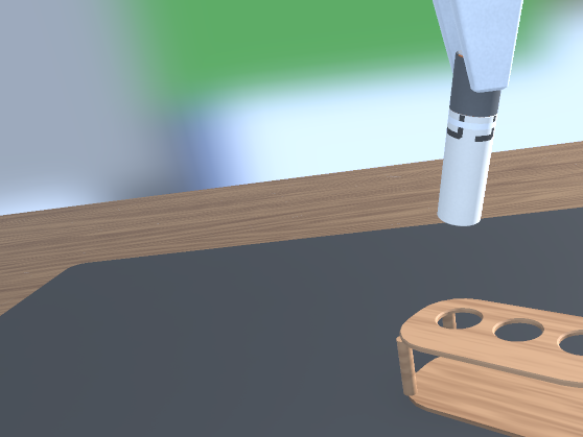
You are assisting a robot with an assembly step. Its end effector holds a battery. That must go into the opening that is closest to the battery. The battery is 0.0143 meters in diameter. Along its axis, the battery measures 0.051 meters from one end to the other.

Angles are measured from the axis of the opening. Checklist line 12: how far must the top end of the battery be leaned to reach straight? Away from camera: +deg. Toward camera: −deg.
9.2°
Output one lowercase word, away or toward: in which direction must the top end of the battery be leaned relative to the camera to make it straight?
away
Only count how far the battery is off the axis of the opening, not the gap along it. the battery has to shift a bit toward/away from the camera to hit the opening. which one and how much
toward, 1.9 mm
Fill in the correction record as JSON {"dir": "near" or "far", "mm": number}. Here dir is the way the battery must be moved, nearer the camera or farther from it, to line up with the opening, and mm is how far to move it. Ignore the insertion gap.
{"dir": "near", "mm": 1.9}
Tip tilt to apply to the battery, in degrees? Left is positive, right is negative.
-11.0°
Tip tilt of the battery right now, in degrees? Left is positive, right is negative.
+11.0°
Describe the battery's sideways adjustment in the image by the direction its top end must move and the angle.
Left, 11.0°
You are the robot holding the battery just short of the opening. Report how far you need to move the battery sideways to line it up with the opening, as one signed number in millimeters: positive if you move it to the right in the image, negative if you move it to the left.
-2.5 mm
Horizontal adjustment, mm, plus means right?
-2.5 mm
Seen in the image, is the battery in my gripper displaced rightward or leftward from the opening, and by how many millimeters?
Rightward, 2.5 mm
